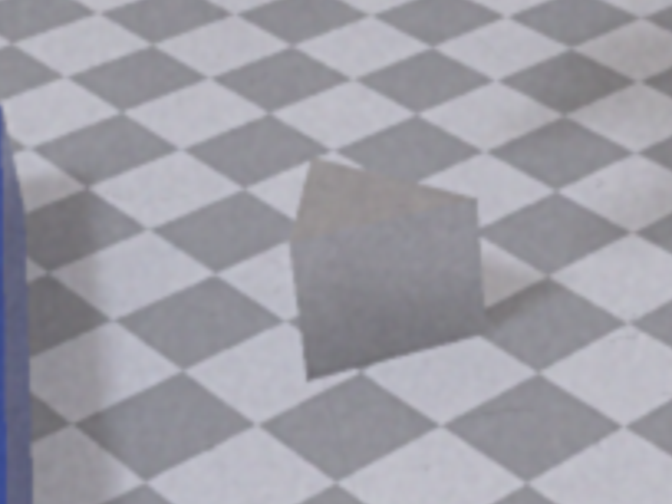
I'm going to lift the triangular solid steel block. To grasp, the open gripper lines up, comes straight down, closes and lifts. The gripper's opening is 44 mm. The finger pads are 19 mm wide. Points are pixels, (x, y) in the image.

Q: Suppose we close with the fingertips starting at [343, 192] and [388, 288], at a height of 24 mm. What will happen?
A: It's held firmly, and lifts cleanly.
